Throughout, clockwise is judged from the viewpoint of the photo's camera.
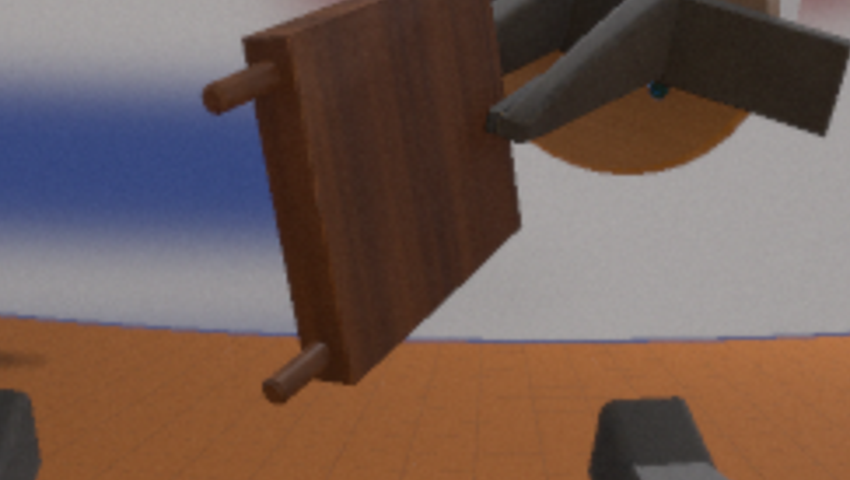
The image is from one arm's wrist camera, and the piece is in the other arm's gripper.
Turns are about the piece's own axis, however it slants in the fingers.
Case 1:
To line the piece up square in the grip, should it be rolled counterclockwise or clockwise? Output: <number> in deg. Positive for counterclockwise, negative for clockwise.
-20
